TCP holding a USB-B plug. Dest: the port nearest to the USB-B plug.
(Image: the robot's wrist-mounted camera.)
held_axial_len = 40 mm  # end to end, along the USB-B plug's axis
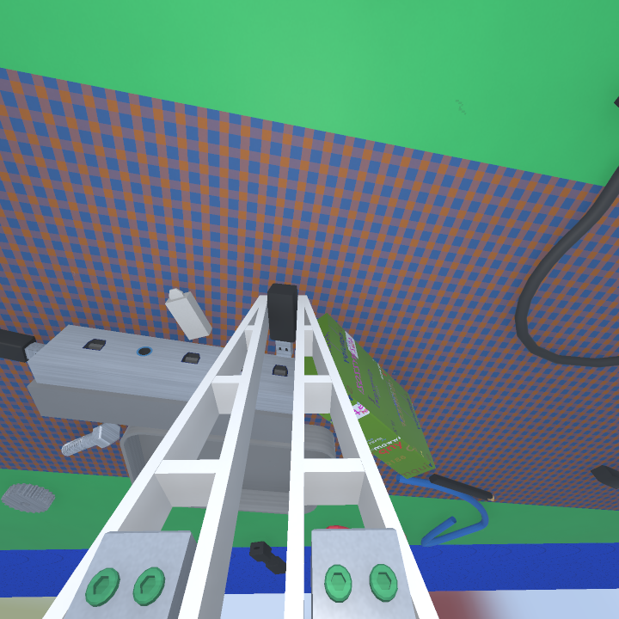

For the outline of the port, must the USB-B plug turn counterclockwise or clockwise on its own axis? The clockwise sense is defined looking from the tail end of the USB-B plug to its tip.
counterclockwise

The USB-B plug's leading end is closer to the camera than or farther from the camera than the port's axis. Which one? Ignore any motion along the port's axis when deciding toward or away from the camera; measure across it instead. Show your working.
Tip at (285, 352), port at (280, 370)
Gap along the axis ≈ 16.4 mm
Pushed straight in, it lands at (280, 373)
Its miss has a component of 3.0 px closer to the camera
Scale that way ≈ 1.27 px/mm
Offset = 3.0 / 1.27 = 2.4 mm
Answer: closer

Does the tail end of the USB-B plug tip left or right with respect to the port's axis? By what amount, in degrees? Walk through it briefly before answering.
Tip at (285, 352)
30 mm back along its center line: (283, 306)
If it were straight, that would be at (295, 308)
The difference has a component of 12.3 px left
At about 2.05 px/mm, that's 12.3 / 2.05 = 6.0 mm
Its tail end leans asin(6.0 / 30) = 12° that way, so its tip points right
Answer: left, 12 deg

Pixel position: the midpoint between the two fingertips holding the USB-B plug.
(283, 306)

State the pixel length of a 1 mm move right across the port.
1.7

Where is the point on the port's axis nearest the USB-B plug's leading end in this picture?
(284, 349)
